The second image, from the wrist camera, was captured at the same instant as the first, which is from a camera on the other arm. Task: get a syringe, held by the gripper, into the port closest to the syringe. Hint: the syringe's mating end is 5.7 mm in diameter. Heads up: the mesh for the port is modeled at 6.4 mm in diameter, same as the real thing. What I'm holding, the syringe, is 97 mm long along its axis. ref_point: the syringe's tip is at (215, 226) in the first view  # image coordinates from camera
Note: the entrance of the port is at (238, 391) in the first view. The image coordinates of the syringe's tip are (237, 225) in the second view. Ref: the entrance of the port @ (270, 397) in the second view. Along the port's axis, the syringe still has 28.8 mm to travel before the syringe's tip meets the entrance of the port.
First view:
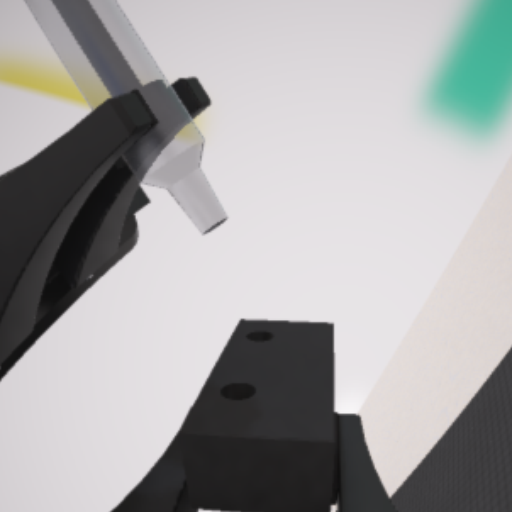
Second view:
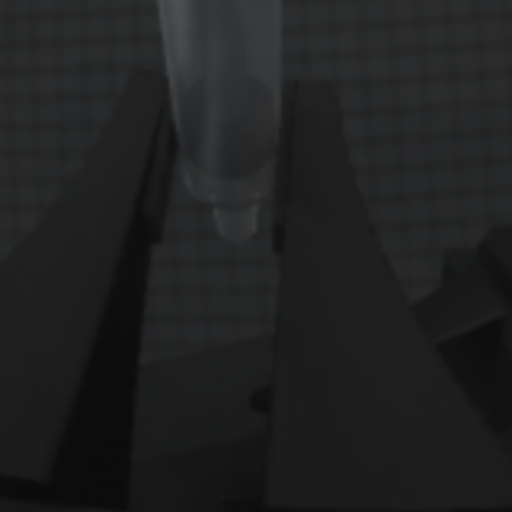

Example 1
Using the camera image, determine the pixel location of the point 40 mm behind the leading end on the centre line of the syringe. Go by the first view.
(77, 12)
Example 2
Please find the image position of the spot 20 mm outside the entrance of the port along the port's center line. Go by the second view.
(229, 283)
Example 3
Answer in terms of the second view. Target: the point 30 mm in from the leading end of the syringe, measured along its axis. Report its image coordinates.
(223, 57)
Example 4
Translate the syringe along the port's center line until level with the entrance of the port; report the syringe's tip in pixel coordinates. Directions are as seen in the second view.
(295, 400)
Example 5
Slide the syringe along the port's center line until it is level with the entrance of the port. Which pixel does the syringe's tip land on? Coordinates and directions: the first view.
(222, 399)
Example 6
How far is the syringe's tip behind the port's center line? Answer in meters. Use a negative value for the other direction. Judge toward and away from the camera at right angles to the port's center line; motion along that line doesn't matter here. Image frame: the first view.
-0.0027
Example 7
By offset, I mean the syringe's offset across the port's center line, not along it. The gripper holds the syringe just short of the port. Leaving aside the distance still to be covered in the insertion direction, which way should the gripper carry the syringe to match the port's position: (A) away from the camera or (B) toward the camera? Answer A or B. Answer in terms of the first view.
A
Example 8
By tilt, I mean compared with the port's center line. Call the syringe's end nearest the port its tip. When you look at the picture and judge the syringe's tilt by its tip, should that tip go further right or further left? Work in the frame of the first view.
The tip should go further left.
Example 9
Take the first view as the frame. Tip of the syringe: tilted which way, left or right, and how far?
32° to the right
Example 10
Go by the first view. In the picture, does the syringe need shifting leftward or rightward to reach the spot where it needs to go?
It needs shifting rightward.
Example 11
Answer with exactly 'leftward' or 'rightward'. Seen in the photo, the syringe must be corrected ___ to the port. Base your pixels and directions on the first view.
rightward
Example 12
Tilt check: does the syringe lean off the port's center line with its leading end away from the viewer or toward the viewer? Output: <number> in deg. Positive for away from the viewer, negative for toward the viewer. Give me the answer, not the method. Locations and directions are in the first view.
+2
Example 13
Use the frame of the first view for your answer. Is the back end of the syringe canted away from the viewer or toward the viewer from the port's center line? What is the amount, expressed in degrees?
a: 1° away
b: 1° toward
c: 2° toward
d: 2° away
c
